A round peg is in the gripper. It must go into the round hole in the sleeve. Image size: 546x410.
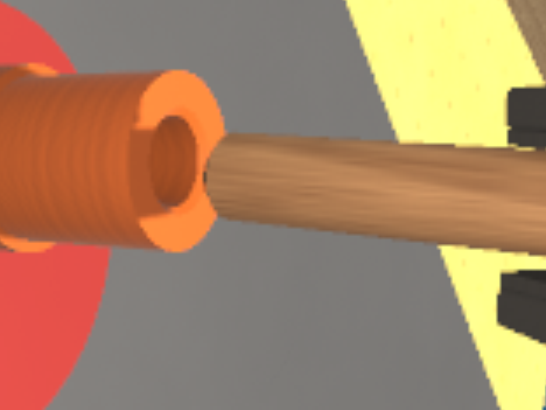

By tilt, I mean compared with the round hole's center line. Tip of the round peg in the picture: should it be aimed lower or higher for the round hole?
lower
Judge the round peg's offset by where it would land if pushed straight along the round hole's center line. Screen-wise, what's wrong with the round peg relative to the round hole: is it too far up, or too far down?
It's too far down on the screen.
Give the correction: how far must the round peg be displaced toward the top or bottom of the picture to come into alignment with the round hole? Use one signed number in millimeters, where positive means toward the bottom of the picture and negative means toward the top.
-2.0 mm
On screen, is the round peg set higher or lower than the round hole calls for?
lower
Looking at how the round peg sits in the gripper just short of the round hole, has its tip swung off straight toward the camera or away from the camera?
Its tip has swung 4° away from the camera.
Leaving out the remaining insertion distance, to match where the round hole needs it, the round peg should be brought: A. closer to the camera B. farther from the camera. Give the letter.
B
